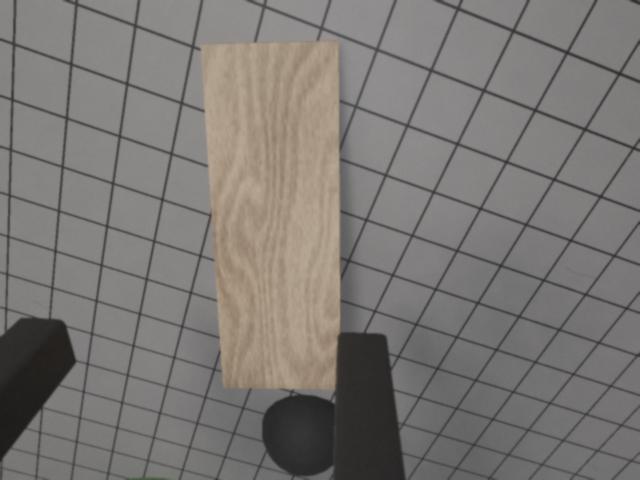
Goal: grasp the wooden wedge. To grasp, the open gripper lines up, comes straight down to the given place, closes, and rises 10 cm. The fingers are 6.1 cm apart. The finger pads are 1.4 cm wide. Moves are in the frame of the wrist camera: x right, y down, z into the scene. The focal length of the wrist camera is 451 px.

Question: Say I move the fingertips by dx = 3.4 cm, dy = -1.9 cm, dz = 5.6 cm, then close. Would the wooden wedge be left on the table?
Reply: Yes
